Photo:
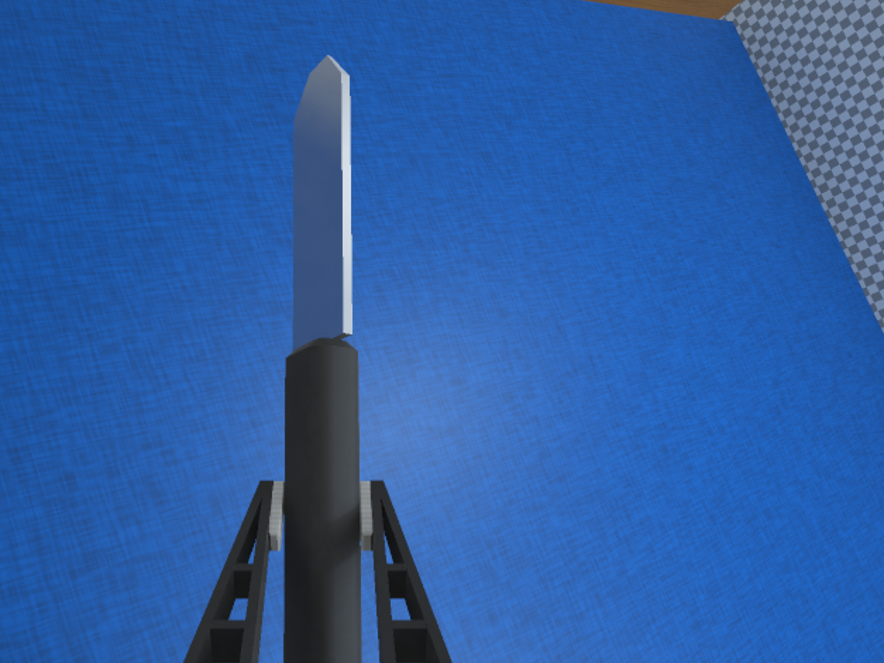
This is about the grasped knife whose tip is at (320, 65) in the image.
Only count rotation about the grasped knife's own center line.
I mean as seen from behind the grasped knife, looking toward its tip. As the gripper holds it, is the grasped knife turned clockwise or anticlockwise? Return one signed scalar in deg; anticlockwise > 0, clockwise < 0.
-31
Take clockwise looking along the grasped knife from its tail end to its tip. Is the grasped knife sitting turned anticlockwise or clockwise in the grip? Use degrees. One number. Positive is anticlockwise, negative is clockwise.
-31
